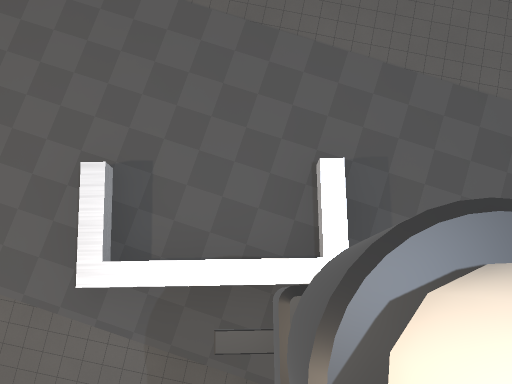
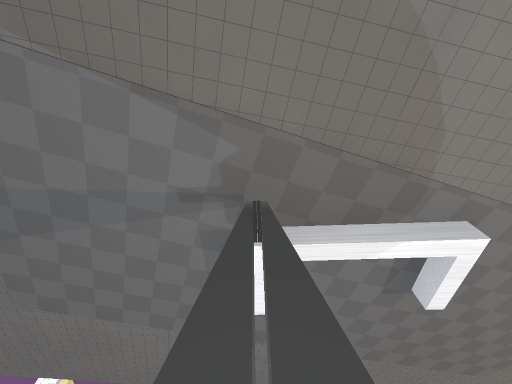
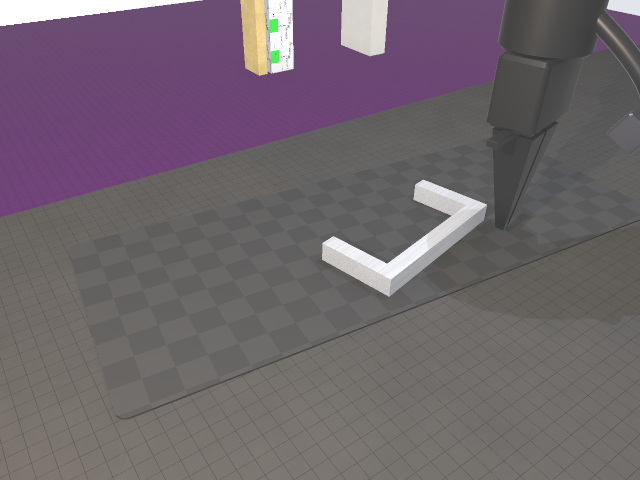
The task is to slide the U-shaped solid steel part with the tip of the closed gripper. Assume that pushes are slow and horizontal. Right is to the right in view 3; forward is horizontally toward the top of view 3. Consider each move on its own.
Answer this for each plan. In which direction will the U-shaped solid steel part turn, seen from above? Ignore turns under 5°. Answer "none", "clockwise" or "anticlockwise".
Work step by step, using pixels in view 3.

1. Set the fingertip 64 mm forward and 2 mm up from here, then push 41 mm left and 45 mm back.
Center of mass: [420, 236]
Path: [485, 191] to [455, 214]
Looking along the push, its line passes 4 mm left of the center of mass.
That leaves almost no lever to turn it.
Answer: none

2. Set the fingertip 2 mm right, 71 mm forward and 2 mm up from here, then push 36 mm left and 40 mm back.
Center of mass: [420, 236]
Path: [486, 188] to [460, 207]
Looking along the push, its line passes 1 mm left of the center of mass.
That leaves almost no lever to turn it.
Answer: none

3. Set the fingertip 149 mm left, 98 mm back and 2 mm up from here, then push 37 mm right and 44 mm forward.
Center of mass: [420, 236]
Path: [351, 290] to [391, 258]
Looking along the push, its line passes 1 mm left of the center of mass.
That leaves almost no lever to turn it.
Answer: none

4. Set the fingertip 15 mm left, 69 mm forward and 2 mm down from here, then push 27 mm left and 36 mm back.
Center of mass: [420, 236]
Path: [470, 192] to [451, 209]
The line of the push goes through the center of mass.
That leaves almost no lever to turn it.
Answer: none
